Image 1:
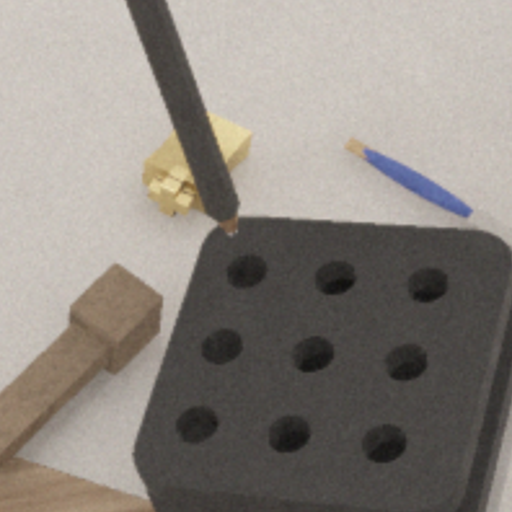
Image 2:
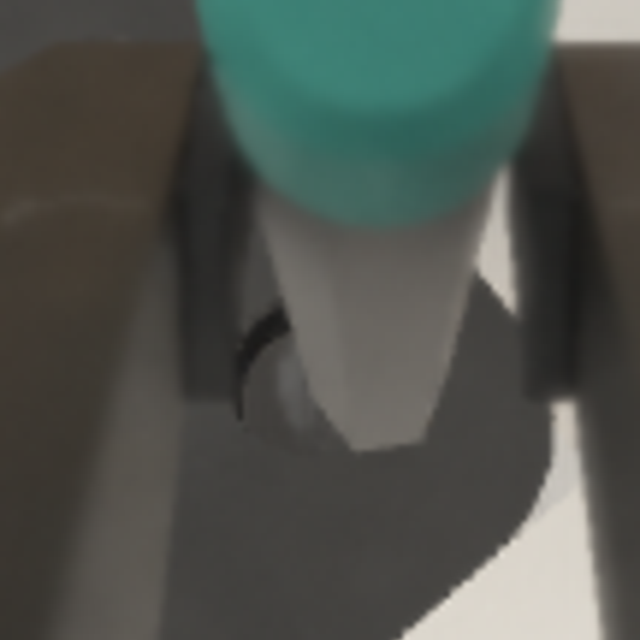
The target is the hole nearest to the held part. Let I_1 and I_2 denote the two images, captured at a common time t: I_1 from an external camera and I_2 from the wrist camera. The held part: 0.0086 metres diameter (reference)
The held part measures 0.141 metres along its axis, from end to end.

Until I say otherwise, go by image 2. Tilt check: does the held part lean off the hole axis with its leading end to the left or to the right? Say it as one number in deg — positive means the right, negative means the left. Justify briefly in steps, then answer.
Leading end at [379, 397]
50 mm back along its center line: [379, 328]
If it were straight, that would be at [379, 328]
The difference has a component of 0.1 px to the right
At about 19.61 px/mm, that's 0.1 / 19.61 = 0.0 mm
Its rear end leans asin(0.0 / 50) = 0° that way
So: 0
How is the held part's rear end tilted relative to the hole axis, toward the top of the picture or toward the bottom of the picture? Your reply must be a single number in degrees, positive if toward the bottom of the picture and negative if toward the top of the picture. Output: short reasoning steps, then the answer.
Leading end at [379, 397]
50 mm back along its center line: [379, 328]
If it were straight, that would be at [379, 328]
The difference has a component of 0.2 px toward the top of the picture
At about 20.42 px/mm, that's 0.2 / 20.42 = 0.0 mm
Its rear end leans asin(0.0 / 50) = 0° that way
So: 0
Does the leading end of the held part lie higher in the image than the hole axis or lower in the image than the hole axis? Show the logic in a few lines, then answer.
Leading end at [379, 397], hole at [302, 372]
Gap along the axis ≈ 7.4 mm
Pushed straight in, it lands at [379, 404]
Its miss has a component of 32.5 px toward the bottom of the picture
Scale that way ≈ 15.26 px/mm
Offset = 32.5 / 15.26 = 2.1 mm
So: lower
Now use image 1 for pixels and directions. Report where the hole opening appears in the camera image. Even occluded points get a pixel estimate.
[246, 271]
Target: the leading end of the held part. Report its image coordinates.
[233, 236]
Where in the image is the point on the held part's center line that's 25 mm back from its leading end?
[209, 170]
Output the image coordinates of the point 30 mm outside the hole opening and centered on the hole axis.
[217, 193]
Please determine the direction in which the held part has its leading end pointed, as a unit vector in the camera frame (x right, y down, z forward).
[0.29, 0.62, 0.73]
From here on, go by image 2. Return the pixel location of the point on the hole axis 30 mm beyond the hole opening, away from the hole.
[291, 333]
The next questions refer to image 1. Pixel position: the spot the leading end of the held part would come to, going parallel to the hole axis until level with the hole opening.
[240, 254]
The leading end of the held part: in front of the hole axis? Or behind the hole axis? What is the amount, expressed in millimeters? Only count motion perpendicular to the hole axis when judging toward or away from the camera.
behind, 5.7 mm
